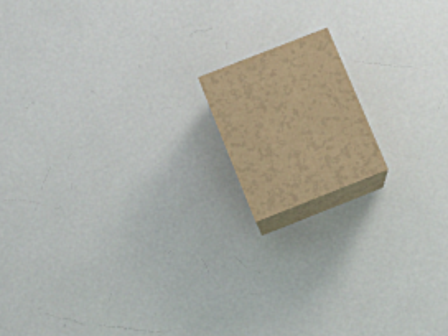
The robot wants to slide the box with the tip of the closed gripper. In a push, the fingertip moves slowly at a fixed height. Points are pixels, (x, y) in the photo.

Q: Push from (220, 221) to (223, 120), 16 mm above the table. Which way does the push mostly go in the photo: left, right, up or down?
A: up

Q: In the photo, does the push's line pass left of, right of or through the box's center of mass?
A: Left of it

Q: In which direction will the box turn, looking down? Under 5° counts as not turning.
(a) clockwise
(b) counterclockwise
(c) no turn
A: a
